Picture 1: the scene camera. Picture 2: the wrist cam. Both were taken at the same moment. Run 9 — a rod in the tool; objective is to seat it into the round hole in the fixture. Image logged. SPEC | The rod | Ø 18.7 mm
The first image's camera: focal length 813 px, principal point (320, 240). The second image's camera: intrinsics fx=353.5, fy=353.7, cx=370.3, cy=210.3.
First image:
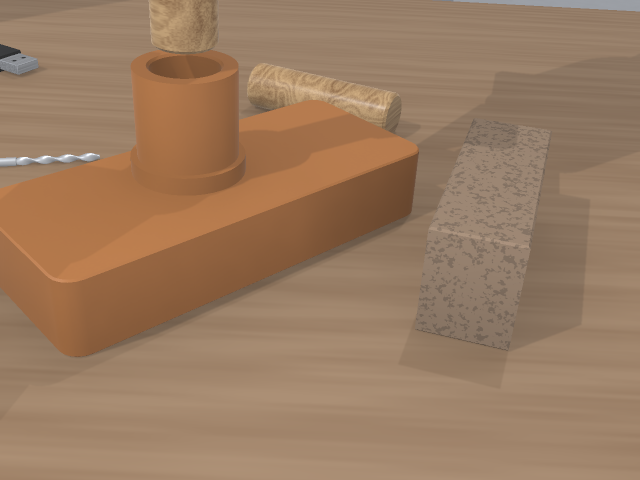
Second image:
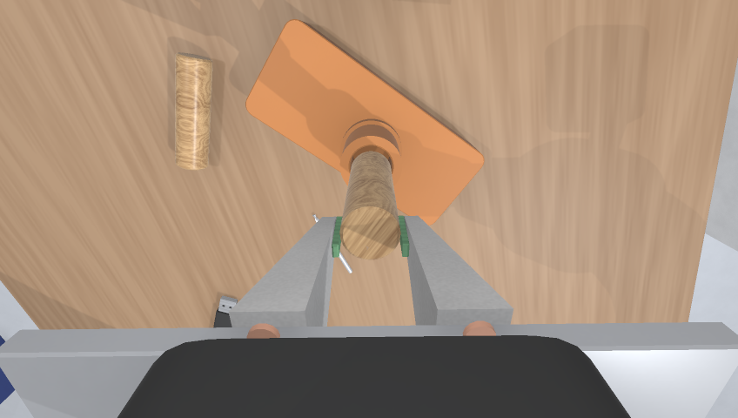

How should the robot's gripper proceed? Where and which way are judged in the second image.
It's lined up and straight, so slide it straight in.
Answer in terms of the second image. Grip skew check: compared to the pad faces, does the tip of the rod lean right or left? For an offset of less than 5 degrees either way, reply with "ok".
ok
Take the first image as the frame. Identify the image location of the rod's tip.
(185, 44)
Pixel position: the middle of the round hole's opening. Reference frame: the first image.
(185, 65)
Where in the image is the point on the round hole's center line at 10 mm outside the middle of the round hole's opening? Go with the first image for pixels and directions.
(183, 30)
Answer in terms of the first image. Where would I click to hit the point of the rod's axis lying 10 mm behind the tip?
(184, 8)
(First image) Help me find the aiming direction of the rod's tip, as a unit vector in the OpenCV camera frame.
[-0.05, 0.85, 0.52]
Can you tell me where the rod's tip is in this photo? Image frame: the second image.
(371, 170)
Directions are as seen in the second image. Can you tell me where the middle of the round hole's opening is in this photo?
(371, 166)
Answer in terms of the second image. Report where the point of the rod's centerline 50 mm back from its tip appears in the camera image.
(370, 216)
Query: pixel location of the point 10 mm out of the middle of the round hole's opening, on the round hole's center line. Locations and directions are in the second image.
(371, 173)
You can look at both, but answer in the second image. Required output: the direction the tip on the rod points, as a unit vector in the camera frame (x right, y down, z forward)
[0.00, -0.42, 0.91]
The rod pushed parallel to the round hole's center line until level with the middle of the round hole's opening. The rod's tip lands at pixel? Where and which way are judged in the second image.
(371, 166)
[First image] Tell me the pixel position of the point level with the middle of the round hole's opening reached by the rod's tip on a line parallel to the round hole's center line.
(186, 65)
